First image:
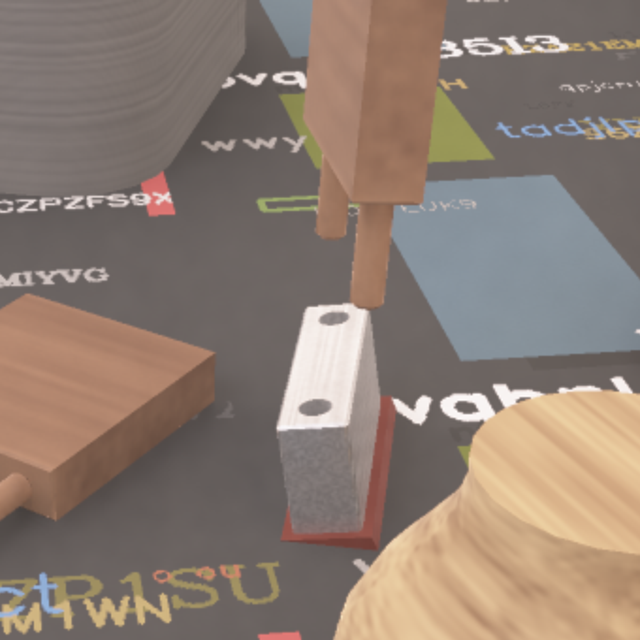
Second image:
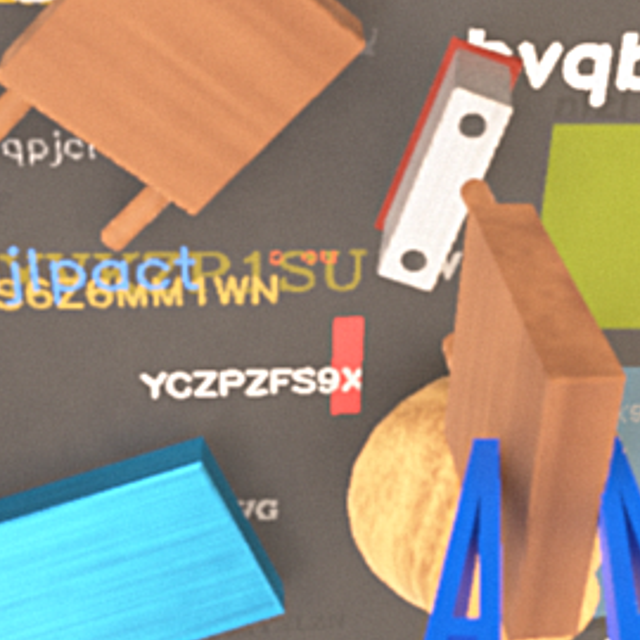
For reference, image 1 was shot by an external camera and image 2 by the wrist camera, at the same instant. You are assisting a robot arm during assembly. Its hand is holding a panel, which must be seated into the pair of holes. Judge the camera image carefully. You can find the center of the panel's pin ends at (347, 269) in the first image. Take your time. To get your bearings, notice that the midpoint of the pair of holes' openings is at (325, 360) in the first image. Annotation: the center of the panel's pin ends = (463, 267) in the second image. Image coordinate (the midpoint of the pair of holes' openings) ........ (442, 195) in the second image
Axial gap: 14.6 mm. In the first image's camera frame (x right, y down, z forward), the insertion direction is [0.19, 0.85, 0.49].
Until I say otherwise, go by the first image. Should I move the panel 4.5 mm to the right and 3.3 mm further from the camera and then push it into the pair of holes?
No. That move goes the wrong way. Tilt the panel's rear end 12° to the left and 4° nearer to the camera, pivoting on its tip. Roll it 15° clockwise, as seen from its rear end. Move the panel 4.5 mm to the left and 3.3 mm further from the camera. Then push it straight in.
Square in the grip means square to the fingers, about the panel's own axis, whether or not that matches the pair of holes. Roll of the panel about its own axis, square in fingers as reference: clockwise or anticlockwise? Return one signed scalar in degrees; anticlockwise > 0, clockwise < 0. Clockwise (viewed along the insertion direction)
-8
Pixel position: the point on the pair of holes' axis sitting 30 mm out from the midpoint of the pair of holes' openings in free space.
(297, 155)
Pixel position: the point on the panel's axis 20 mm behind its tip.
(362, 118)
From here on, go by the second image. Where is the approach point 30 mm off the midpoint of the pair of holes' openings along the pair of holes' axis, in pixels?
(434, 300)
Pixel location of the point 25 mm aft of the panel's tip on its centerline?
(502, 363)
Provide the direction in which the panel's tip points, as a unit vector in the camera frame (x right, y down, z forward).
[-0.24, -0.45, 0.86]
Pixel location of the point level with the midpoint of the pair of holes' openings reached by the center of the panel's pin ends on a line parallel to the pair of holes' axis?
(465, 219)
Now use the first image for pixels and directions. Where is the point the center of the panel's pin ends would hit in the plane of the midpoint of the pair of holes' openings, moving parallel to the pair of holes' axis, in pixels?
(359, 367)
